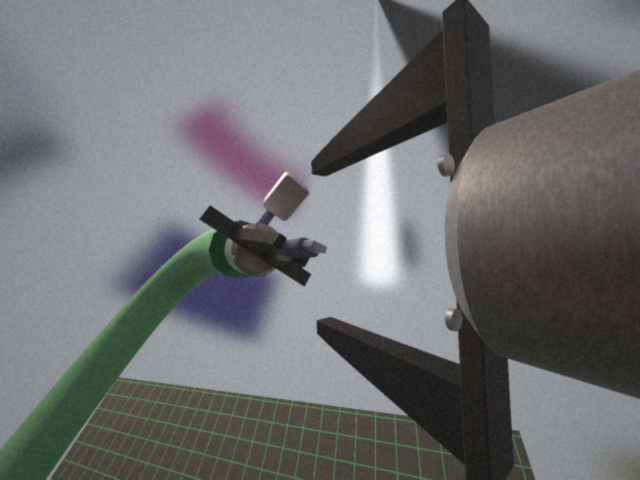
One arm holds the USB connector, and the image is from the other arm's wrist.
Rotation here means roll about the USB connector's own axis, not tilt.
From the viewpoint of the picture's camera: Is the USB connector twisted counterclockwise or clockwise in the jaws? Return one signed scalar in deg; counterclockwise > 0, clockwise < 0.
10

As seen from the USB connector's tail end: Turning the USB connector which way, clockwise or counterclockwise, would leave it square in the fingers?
Counterclockwise
